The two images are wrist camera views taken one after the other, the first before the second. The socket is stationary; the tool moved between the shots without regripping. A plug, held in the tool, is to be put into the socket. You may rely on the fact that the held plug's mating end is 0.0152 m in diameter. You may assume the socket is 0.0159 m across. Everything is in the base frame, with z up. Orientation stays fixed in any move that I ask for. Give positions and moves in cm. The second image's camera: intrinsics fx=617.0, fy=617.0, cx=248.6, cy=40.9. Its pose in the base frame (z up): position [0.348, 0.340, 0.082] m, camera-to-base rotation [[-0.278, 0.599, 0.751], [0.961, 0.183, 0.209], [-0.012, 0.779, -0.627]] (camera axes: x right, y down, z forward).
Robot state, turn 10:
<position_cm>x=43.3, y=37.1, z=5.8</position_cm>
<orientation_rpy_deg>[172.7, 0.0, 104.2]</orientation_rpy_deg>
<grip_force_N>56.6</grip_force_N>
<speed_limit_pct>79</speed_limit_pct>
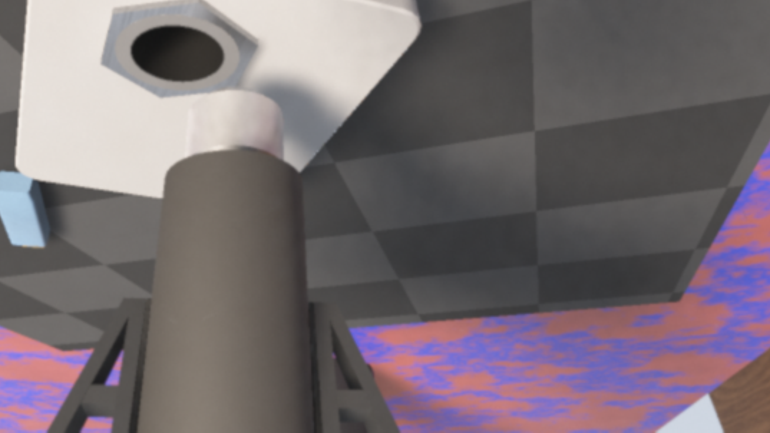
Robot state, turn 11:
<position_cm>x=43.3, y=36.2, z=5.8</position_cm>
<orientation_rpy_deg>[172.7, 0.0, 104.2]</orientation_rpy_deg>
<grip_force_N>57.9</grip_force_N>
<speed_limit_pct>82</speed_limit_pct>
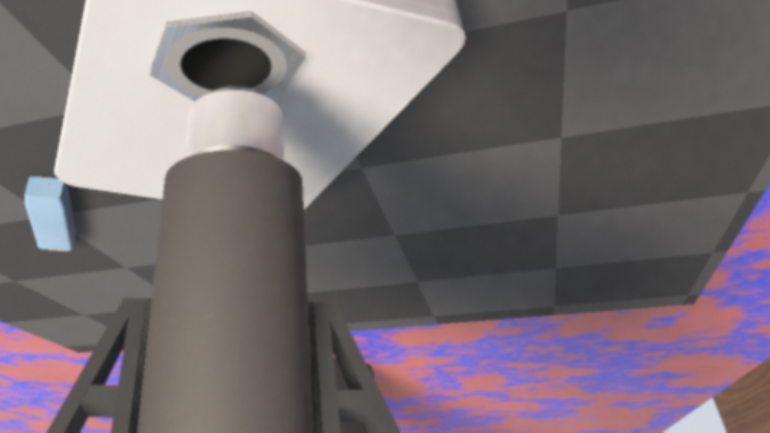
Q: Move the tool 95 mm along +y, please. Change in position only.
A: x=0.0, y=9.5, z=0.0
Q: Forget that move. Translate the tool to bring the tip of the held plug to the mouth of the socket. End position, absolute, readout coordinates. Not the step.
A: x=43.4, y=36.0, z=5.0
